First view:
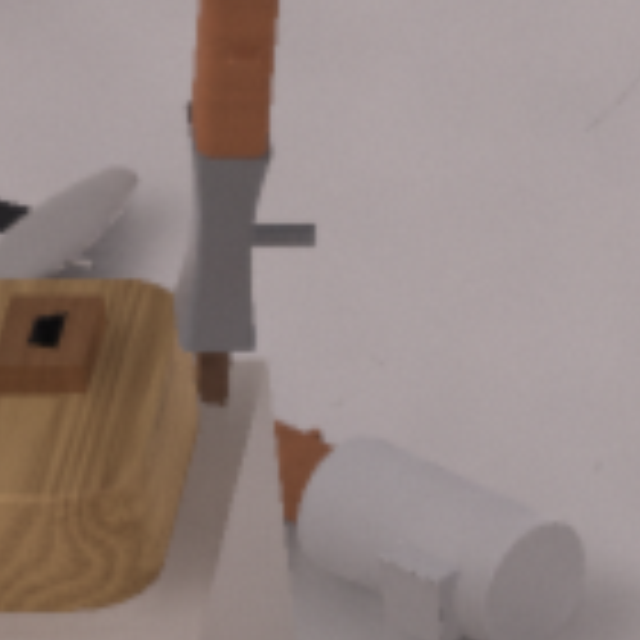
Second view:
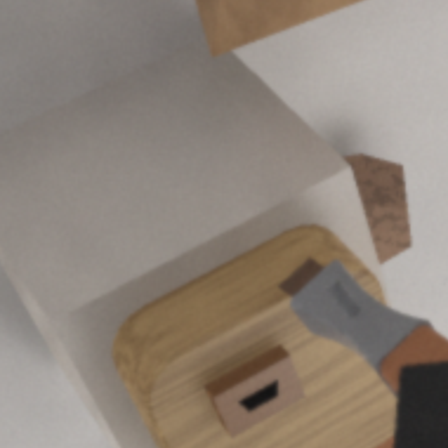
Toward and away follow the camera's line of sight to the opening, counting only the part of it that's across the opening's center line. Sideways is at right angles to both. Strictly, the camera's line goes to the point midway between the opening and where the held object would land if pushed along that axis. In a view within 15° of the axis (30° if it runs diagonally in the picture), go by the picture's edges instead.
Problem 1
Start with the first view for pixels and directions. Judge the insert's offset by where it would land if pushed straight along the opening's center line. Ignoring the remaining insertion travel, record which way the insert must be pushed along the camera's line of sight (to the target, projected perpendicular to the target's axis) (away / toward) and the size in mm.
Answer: Away, 14.8 mm

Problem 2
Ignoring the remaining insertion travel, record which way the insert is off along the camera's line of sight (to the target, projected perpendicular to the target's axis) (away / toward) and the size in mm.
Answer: Toward, 14.8 mm

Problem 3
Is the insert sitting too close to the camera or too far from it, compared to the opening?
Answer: Too close

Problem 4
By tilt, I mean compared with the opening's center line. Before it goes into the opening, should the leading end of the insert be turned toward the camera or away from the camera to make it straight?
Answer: toward

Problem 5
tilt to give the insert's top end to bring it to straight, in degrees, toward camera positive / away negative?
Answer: -6.7°

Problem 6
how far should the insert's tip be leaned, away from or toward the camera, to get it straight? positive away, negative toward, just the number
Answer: -6.7°

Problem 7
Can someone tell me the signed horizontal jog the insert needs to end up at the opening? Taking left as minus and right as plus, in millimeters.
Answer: -14.8 mm

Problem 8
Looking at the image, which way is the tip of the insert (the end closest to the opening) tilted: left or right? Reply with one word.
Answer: left

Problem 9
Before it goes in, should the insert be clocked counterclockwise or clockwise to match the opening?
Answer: clockwise

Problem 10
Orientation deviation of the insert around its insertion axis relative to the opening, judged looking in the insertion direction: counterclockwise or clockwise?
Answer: counterclockwise
